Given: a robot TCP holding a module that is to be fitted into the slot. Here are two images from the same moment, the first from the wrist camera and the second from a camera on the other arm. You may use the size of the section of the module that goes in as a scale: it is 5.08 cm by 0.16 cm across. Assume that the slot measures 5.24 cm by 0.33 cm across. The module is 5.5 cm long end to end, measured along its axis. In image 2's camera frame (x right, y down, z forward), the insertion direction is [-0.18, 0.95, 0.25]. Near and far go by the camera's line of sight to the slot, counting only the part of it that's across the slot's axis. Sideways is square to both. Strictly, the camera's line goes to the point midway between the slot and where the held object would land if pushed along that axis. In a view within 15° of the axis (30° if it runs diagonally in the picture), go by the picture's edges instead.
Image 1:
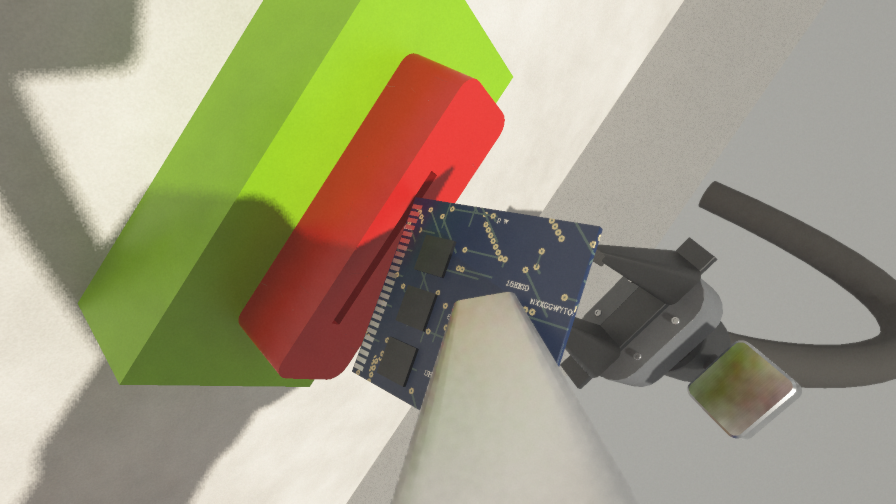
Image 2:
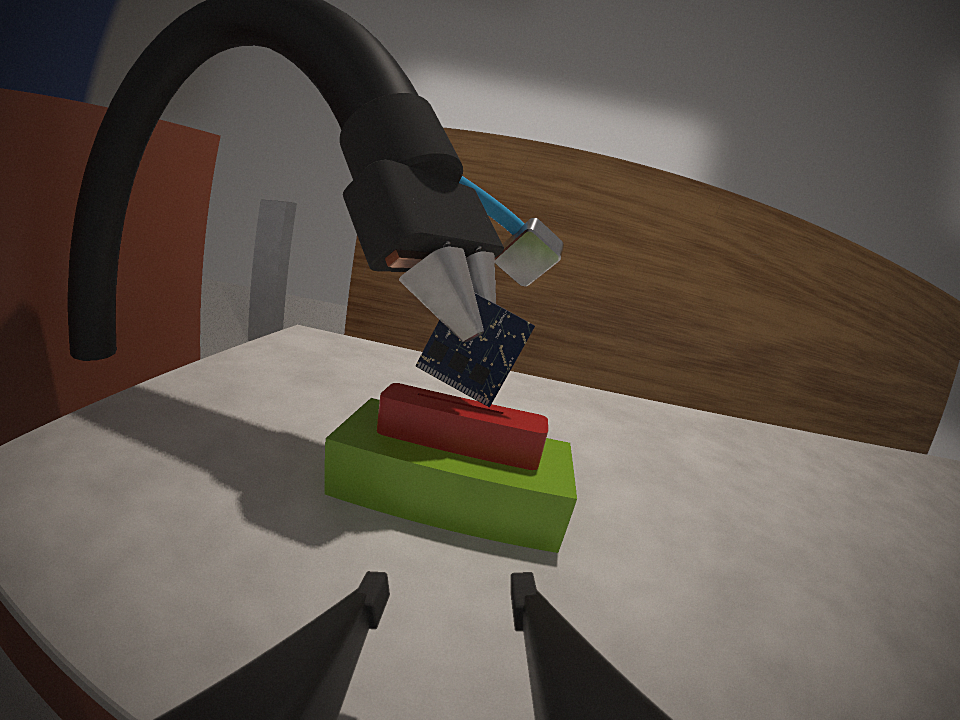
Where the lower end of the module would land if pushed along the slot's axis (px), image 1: (367, 267)
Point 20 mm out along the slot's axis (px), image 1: (430, 286)

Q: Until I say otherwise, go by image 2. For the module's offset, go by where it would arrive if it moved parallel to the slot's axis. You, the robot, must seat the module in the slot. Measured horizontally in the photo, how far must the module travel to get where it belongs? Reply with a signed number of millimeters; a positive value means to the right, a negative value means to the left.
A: +6.4 mm

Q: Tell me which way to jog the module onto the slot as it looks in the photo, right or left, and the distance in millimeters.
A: Right, 6.4 millimeters
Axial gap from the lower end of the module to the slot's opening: 8.5 mm
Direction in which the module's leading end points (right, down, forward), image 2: [-0.48, 0.87, 0.10]
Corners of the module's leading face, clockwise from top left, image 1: (414, 198), (418, 201), (356, 369), (351, 369)
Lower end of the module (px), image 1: (385, 283)

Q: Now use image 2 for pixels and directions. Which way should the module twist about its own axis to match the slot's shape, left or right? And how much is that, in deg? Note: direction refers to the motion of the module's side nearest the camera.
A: 1° left
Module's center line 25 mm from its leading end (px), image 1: (453, 306)
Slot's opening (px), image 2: (460, 403)

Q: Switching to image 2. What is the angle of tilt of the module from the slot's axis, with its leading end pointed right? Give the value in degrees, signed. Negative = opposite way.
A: -18

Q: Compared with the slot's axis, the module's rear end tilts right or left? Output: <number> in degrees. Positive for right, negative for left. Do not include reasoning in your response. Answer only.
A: 18

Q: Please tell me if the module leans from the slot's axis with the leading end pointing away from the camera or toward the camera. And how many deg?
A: 7° toward

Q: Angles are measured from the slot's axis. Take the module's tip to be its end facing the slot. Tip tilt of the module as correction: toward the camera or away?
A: As correction, the tip should be tilted 7° away from the camera.
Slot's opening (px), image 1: (384, 249)

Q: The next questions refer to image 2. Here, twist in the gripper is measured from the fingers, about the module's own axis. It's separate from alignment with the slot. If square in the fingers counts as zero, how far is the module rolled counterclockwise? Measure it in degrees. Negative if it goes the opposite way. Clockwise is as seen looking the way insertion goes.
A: 22

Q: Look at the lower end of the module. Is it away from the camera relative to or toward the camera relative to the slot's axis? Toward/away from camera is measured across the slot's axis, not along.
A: Away

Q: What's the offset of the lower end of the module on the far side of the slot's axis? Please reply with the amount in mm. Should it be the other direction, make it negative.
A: 3.0
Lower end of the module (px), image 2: (452, 386)
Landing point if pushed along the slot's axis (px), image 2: (450, 400)

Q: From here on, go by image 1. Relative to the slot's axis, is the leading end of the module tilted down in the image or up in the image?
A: Down

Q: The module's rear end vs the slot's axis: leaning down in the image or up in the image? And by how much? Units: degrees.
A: 15° up

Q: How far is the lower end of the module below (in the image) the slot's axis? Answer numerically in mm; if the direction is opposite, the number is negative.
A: 7.0

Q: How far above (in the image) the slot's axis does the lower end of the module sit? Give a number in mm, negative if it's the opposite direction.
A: -7.0
